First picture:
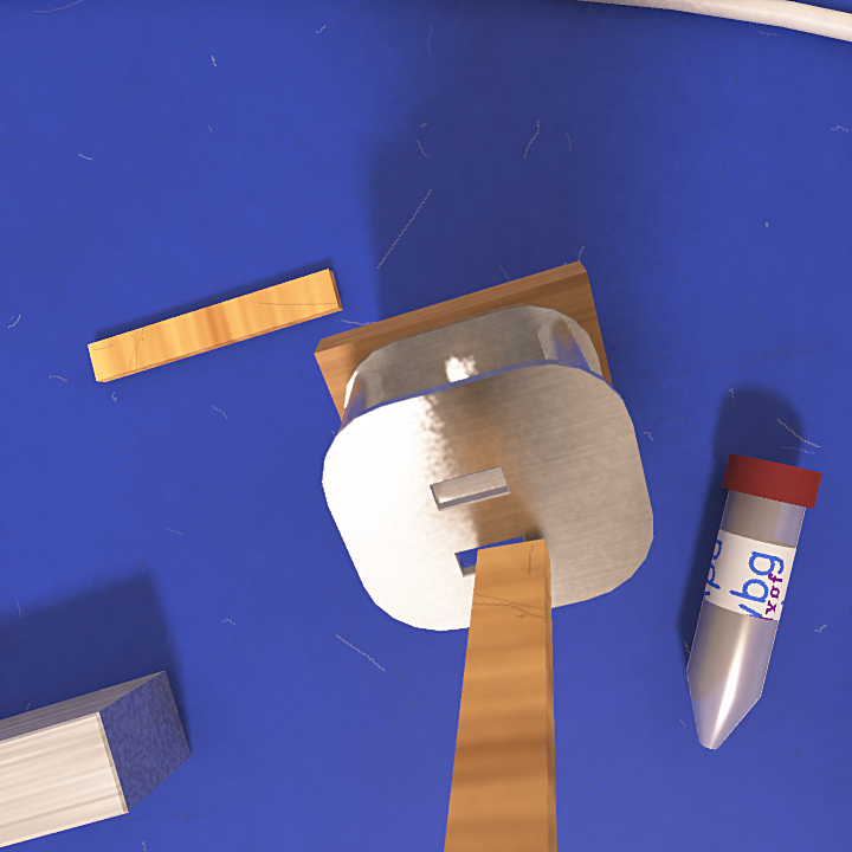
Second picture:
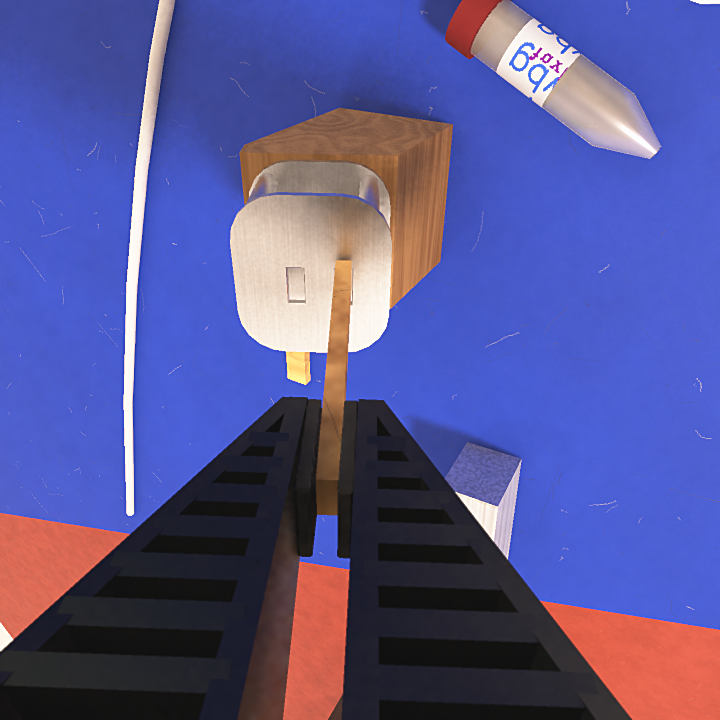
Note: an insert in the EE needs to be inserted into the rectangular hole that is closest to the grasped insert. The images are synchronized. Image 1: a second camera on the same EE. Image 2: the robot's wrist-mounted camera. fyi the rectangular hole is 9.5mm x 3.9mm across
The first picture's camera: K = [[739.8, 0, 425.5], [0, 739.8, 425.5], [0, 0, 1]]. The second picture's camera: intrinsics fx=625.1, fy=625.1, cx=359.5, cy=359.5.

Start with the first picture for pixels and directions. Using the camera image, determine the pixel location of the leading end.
(513, 554)

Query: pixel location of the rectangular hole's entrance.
(493, 557)

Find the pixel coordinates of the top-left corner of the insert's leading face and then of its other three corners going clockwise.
(477, 549), (544, 538), (550, 560), (484, 570)

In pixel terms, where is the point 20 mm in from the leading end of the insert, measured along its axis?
(509, 665)

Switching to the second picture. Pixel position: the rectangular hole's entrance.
(343, 287)

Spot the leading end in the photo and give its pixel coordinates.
(343, 277)

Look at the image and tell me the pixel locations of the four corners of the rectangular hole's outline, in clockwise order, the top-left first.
(335, 268), (352, 269), (352, 304), (335, 304)

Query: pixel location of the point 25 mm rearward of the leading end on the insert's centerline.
(338, 345)

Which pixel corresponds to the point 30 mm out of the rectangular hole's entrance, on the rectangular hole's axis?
(336, 358)

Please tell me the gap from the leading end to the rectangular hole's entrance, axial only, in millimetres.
0.7

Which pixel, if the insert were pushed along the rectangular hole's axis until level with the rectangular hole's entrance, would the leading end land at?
(343, 276)

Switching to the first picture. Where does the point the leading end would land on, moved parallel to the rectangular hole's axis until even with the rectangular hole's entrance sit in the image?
(513, 551)

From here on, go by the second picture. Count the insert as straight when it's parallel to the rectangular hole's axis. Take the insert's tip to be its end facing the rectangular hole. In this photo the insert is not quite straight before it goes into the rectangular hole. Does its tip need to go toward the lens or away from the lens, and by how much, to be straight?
Away from the lens, 6°

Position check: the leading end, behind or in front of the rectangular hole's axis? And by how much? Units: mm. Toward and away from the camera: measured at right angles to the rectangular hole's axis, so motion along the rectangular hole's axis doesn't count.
2.9 mm in front

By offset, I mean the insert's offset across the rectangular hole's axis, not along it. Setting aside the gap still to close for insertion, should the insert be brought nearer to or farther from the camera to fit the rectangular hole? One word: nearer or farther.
farther

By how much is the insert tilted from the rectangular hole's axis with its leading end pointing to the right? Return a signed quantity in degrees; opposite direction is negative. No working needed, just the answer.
-1
